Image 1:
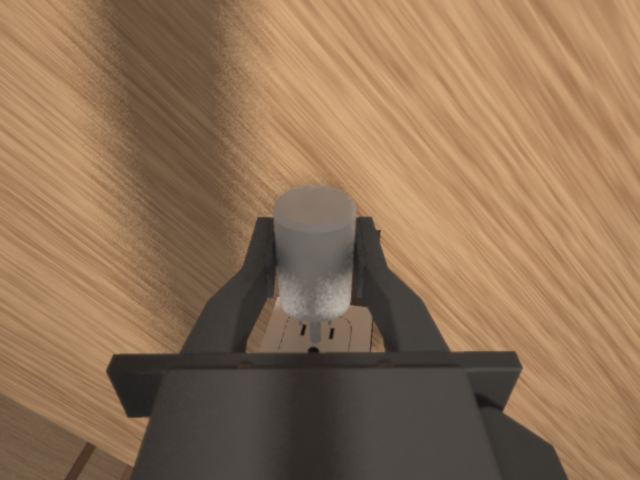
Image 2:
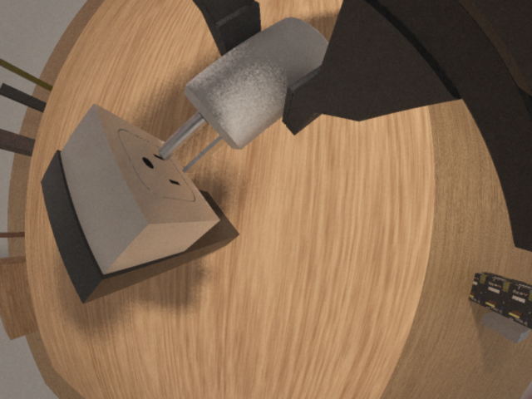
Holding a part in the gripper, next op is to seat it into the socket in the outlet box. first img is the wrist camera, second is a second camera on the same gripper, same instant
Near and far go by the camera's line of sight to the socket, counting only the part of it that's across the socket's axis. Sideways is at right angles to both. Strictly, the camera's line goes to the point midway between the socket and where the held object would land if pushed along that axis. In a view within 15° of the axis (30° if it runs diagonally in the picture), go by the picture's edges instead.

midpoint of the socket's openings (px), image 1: (315, 340)
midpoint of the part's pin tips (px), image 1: (315, 329)
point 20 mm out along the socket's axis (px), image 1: (315, 307)
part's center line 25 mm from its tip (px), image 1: (315, 286)
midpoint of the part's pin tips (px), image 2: (170, 157)
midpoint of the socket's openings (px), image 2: (158, 166)
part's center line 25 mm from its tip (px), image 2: (224, 108)
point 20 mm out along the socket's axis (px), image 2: (201, 125)
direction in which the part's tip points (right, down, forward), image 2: [-0.77, 0.64, 0.06]
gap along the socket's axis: 5 mm
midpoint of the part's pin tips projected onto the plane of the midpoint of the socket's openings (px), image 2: (161, 166)
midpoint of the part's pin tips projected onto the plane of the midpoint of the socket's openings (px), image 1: (315, 336)
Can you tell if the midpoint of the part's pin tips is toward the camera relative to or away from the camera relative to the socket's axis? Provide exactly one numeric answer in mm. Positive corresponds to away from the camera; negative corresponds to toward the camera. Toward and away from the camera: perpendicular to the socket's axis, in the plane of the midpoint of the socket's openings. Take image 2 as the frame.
2
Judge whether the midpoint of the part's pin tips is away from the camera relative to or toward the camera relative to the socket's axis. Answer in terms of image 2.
away
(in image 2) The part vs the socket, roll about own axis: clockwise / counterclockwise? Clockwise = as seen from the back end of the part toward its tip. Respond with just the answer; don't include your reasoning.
counterclockwise
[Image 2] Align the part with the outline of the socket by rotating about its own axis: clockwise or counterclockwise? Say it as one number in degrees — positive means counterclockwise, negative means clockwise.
-10
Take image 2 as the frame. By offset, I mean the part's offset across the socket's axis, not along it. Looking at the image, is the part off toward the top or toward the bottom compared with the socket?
It's off toward the bottom of the image.
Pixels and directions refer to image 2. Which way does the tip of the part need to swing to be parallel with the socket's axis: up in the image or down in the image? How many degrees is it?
0 deg
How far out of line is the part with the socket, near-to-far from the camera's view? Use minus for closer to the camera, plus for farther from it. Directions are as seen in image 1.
+2 mm
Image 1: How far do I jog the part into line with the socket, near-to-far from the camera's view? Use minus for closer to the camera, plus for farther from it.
-2 mm
